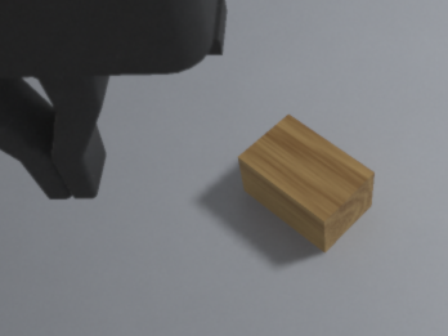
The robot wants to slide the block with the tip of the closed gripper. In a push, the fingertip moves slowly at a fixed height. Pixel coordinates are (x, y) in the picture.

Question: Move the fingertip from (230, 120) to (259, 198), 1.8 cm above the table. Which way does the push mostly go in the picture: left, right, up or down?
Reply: down

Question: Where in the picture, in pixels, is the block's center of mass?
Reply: (306, 181)

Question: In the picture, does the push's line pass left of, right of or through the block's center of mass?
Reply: Left of it

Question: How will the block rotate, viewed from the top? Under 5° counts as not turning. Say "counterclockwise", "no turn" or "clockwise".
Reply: counterclockwise
